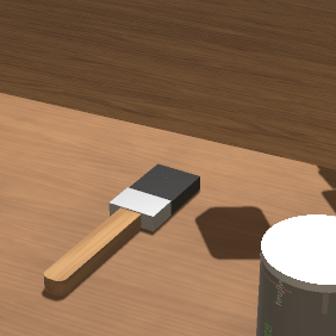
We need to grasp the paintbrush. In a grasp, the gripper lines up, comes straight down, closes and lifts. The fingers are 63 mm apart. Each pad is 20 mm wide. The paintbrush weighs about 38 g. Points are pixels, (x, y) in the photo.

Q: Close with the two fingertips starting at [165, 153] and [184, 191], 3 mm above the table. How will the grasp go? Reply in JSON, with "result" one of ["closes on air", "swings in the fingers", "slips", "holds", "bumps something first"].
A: {"result": "bumps something first"}
